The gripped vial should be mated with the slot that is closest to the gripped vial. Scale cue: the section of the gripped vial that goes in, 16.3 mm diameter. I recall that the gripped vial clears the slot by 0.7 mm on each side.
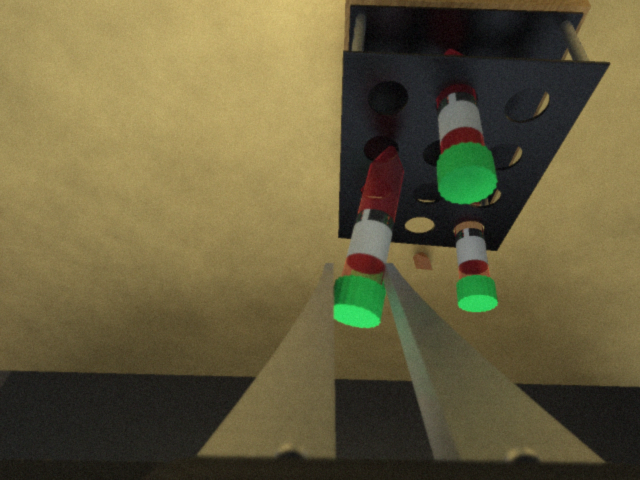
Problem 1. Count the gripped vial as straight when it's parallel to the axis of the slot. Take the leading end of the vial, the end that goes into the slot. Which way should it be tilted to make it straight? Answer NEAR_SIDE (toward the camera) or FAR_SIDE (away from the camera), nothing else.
FAR_SIDE
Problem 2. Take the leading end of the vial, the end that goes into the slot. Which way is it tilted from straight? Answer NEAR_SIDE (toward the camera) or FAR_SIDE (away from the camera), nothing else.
NEAR_SIDE
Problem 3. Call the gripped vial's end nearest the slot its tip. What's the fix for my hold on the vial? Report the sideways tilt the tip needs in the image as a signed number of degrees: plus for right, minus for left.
-8°
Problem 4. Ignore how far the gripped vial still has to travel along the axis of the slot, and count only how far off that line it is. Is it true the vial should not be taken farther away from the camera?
No
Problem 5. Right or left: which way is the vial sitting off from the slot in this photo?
right
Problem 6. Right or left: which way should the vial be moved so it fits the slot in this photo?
left
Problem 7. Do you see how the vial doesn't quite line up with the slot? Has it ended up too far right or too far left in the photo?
It's ended up too far right.
